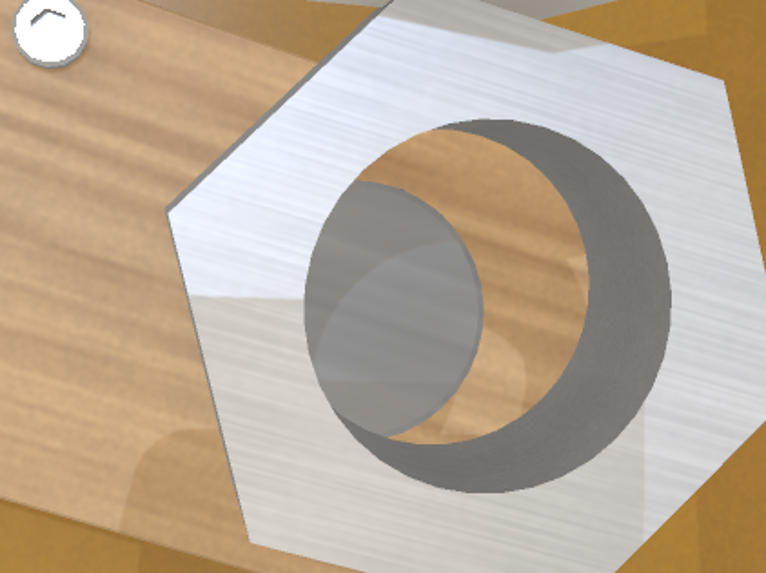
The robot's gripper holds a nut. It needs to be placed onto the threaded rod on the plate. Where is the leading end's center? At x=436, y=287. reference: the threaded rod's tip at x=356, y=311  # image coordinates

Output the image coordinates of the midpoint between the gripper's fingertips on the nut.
x=417, y=306
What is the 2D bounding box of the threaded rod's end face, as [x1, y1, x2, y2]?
[232, 187, 477, 435]
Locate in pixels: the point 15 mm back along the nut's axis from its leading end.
x=483, y=304
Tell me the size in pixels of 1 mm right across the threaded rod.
13.6
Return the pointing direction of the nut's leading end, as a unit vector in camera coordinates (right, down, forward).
[-0.17, -0.05, 0.98]
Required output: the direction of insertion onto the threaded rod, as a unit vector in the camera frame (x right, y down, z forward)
[-0.18, 0.02, 0.98]
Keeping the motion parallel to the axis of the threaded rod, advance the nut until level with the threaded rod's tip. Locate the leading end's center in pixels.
x=405, y=288
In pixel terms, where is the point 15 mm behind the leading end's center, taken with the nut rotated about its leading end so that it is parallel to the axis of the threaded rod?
x=486, y=286
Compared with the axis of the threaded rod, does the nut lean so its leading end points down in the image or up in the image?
up
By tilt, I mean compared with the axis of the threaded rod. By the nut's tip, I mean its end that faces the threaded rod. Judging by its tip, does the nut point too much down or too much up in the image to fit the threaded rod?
up
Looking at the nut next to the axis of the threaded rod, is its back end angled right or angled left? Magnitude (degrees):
left, 0.6°
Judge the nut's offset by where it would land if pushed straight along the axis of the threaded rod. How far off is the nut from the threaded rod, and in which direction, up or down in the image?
1.7 mm up
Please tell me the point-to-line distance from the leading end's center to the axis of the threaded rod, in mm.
4.0 mm
